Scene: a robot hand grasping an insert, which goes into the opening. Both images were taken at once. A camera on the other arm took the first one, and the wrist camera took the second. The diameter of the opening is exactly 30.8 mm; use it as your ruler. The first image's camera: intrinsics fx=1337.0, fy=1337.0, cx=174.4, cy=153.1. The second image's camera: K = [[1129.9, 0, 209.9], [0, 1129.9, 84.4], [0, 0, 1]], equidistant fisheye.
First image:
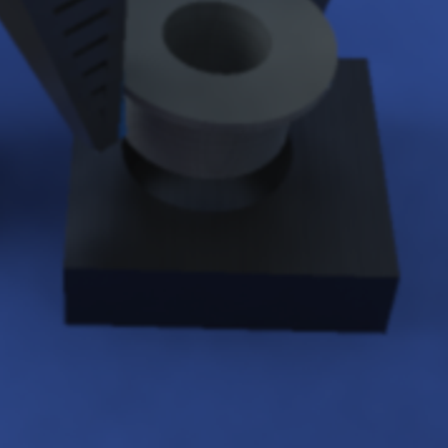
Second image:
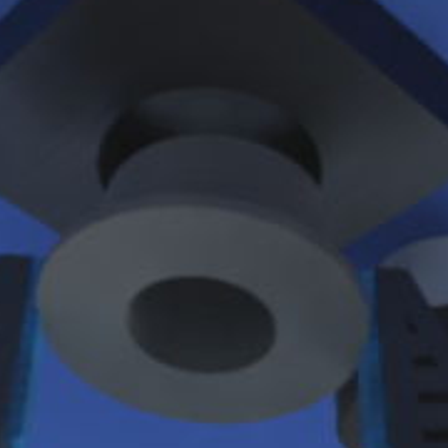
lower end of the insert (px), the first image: (202, 115)
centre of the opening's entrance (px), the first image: (207, 147)
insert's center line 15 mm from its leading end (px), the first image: (214, 51)
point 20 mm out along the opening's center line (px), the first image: (214, 63)
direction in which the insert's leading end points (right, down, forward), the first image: [-0.12, 0.69, 0.72]
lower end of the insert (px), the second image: (216, 221)
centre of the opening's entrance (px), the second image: (209, 173)
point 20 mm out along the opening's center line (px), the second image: (199, 287)
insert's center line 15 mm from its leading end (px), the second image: (203, 307)
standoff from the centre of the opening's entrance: 8.4 mm
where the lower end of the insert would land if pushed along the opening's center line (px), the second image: (219, 175)
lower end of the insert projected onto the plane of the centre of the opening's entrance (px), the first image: (200, 149)
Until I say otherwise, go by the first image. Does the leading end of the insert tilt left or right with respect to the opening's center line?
left
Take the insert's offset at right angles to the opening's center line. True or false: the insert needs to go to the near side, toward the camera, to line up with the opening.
False
